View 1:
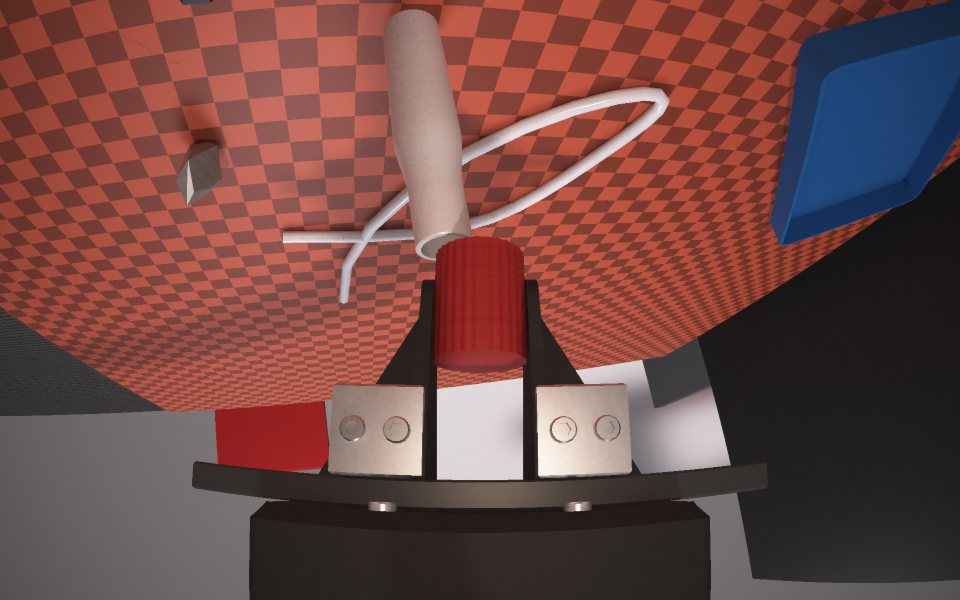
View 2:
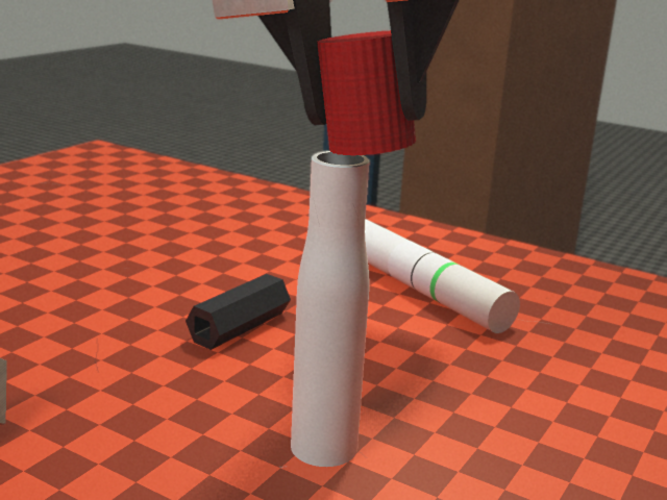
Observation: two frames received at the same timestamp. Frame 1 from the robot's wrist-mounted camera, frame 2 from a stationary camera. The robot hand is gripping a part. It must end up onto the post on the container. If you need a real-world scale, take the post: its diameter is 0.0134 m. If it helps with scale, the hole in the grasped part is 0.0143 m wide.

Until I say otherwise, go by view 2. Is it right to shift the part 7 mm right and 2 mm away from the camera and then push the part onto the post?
No. That move goes the wrong way. Tilt the part's back end 9.6 degrees right and 3.0 degrees toward the camera, pivoting on its leading end. Shift the part 7 mm left and 2 mm away from the camera. Then guide it straight on.
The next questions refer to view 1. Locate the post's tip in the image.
[444, 247]
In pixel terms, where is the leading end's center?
[479, 256]
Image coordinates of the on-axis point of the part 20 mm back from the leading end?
[479, 342]
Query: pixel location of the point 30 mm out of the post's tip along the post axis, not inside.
[466, 375]
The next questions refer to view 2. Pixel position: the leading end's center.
[372, 145]
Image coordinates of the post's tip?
[340, 158]
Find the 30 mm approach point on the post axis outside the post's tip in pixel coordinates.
[348, 25]
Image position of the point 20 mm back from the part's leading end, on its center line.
[363, 56]
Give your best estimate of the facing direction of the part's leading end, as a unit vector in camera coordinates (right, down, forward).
[0.11, 0.94, 0.31]
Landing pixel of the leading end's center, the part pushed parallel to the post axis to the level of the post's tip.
[371, 162]
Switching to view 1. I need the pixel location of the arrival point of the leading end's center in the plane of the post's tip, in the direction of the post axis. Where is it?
[476, 241]
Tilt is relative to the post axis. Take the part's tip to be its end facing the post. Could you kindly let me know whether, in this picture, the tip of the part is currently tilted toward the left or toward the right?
The tip is tilted toward the right.
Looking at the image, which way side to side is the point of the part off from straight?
Right
